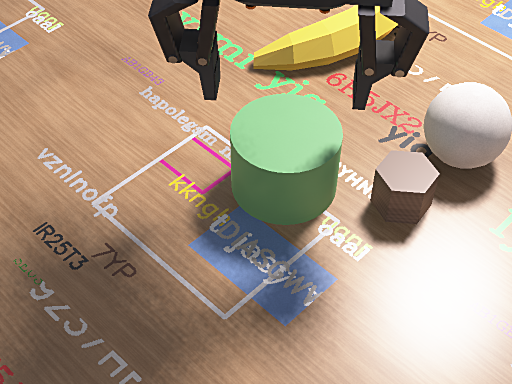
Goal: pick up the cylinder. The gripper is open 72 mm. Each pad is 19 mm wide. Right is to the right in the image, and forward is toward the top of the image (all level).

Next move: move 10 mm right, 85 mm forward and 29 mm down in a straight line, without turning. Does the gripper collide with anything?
No
